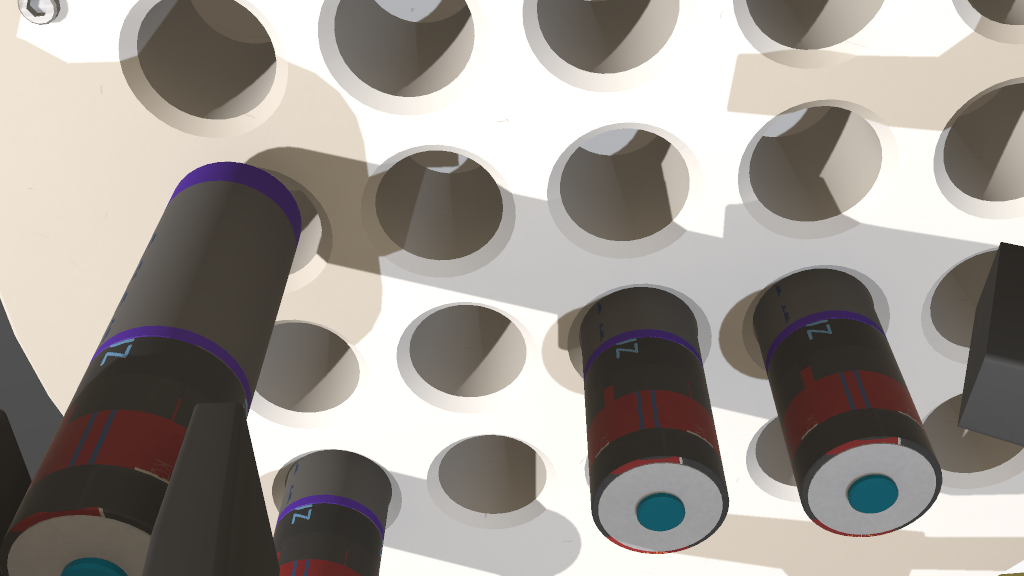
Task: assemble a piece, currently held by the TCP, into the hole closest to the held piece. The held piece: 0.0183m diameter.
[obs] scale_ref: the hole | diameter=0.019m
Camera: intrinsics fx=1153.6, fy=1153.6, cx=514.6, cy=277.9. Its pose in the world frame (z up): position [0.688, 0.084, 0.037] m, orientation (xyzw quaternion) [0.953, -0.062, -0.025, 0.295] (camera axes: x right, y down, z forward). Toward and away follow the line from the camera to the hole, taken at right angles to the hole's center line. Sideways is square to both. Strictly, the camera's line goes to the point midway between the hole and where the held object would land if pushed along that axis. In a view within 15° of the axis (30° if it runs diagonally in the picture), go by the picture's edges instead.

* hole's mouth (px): x=256, y=233
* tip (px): x=236, y=217
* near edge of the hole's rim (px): x=275, y=183
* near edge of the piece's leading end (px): x=256, y=165
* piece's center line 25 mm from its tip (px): x=195, y=324
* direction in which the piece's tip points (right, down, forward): [0.00, -0.57, 0.82]
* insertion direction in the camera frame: [0.01, -0.57, 0.82]
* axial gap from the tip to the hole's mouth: 7 mm
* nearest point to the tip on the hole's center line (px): x=246, y=259
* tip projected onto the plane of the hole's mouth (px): x=246, y=192

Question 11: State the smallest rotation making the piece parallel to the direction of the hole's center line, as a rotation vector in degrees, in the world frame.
[0, 0, 0]

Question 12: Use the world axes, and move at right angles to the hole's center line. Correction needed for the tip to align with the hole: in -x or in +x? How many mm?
1 mm -x

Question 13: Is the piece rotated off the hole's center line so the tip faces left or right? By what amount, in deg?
0.5 deg left

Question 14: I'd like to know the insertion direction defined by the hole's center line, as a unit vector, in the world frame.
[0.00, 0.00, -1.00]

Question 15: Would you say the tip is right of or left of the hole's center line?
left

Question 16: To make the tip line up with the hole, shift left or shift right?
right

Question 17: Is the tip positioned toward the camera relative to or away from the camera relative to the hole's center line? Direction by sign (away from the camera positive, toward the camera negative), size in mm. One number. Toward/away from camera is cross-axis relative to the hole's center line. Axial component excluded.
-6
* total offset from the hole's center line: 7 mm
